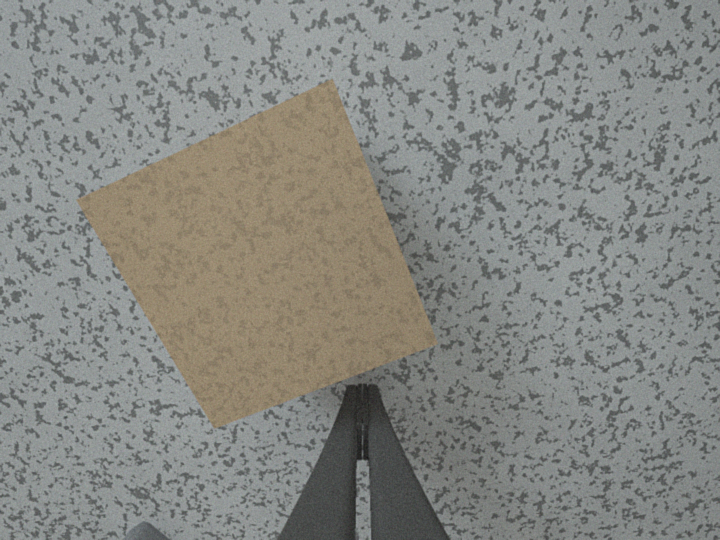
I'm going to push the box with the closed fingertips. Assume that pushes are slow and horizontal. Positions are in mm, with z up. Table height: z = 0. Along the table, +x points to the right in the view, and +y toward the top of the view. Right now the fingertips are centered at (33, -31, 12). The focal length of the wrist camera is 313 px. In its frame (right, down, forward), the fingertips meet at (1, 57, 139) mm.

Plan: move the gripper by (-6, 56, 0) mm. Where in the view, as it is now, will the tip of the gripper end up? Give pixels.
(347, 275)

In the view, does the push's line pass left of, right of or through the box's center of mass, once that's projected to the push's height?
Right of it

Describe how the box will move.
It slides, and turns counterclockwise by about 10° (seen from above).
